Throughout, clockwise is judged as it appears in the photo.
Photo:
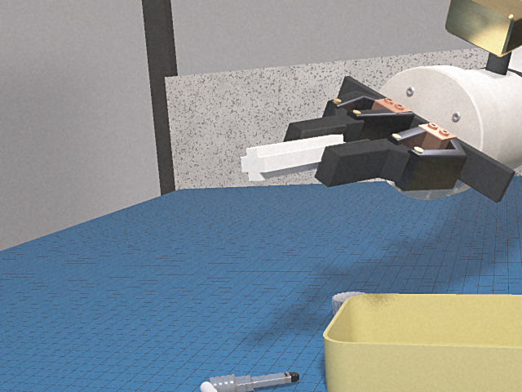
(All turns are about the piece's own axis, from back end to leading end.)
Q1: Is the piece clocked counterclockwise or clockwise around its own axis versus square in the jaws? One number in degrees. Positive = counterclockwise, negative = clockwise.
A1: 29

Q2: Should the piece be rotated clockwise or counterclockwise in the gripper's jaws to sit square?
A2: Clockwise

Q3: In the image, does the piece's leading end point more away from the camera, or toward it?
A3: Toward
